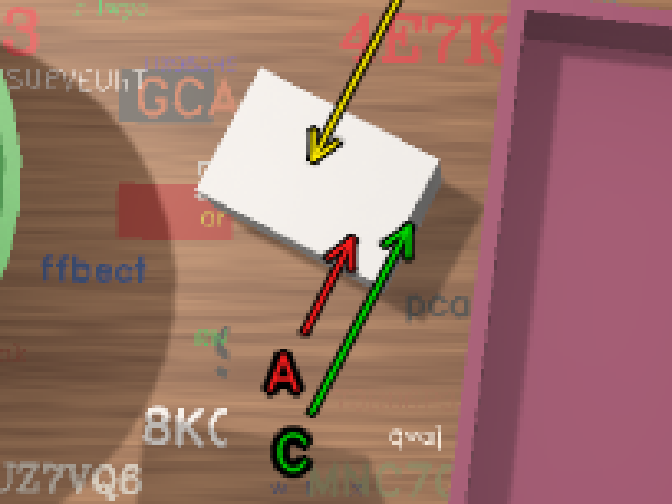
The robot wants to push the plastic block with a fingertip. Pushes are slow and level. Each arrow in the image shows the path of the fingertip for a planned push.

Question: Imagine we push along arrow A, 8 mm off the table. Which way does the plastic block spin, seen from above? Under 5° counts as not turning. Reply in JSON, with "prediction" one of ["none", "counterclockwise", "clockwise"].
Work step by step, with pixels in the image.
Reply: The push goes from [304, 332] to [351, 240].
In the image, it goes mostly up.
The center of mass is at [324, 185].
The push's line passes right of the center of mass.
Pushing up, right of the center of mass, turns it counterclockwise.
Answer: {"prediction": "counterclockwise"}
